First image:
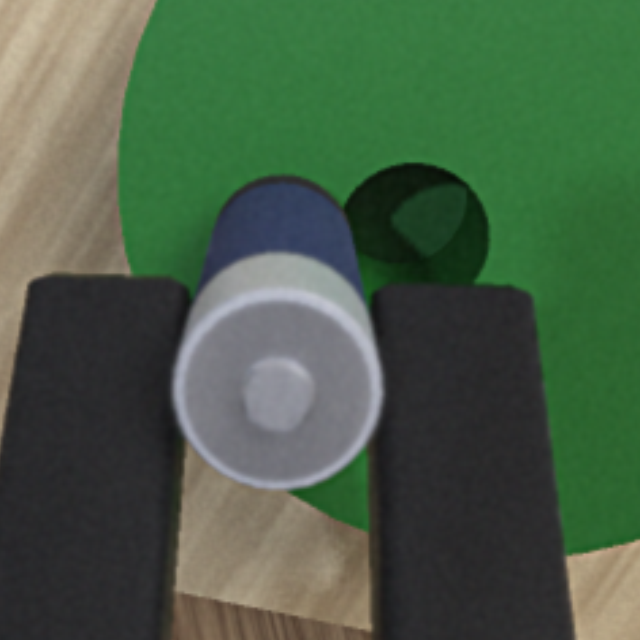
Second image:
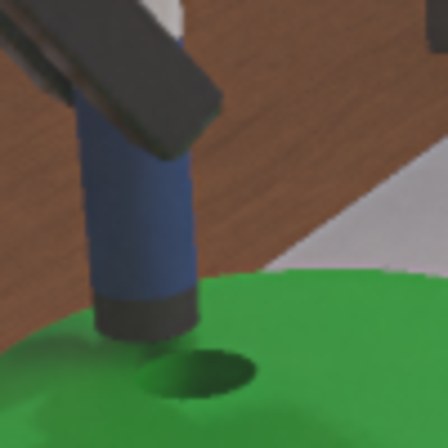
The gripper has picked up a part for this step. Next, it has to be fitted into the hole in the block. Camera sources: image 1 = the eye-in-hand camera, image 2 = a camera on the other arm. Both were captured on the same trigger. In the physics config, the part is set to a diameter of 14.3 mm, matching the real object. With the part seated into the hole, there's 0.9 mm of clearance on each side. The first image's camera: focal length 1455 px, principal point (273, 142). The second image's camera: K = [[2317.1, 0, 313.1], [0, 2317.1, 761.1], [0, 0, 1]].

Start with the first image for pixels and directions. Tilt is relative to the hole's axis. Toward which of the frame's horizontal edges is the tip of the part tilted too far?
Toward the bottom edge
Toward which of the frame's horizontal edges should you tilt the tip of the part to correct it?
Toward the top edge
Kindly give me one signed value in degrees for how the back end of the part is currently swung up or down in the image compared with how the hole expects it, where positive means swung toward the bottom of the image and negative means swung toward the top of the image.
-2°
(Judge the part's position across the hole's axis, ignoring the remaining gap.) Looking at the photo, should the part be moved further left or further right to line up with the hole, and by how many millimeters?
Further right, 13.6 mm
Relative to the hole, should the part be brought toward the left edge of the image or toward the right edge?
It should be brought toward the right edge.
